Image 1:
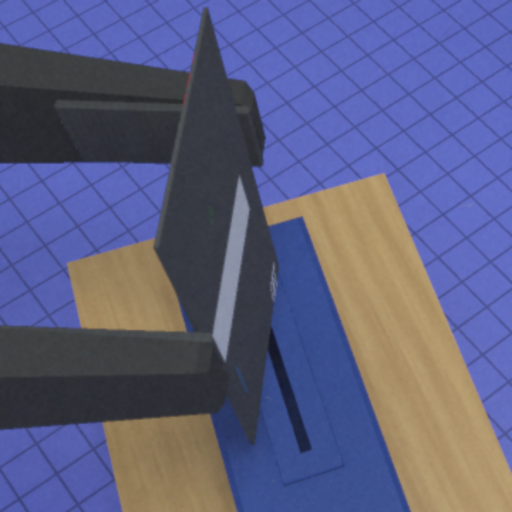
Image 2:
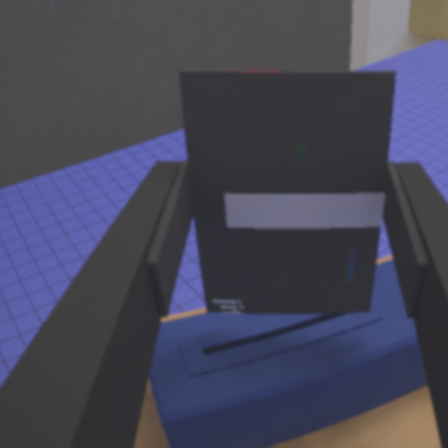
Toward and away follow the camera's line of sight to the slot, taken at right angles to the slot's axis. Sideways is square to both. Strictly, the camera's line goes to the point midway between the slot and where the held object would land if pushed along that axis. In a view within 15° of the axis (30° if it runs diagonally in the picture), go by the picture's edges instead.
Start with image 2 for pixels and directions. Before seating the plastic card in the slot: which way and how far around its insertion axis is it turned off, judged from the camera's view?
clockwise 22°

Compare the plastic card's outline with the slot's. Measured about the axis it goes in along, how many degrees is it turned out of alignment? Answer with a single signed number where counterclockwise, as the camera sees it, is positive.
-22 degrees

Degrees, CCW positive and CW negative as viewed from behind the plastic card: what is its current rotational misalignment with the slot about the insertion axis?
-22°

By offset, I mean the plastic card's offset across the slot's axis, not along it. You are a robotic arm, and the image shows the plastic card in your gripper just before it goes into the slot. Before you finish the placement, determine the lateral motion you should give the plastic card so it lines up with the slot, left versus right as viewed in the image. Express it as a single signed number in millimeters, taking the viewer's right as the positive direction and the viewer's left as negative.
-2.1 mm

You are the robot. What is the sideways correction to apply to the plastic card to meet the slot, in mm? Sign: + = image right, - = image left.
-2.1 mm

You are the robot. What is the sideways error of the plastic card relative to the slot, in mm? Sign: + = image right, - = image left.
+2.1 mm

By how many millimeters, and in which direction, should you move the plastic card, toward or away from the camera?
1.2 mm away from the camera

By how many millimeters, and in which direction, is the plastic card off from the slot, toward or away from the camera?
1.2 mm toward the camera

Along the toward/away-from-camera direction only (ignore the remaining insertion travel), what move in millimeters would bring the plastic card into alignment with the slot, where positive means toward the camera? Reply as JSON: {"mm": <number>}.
{"mm": -1.2}
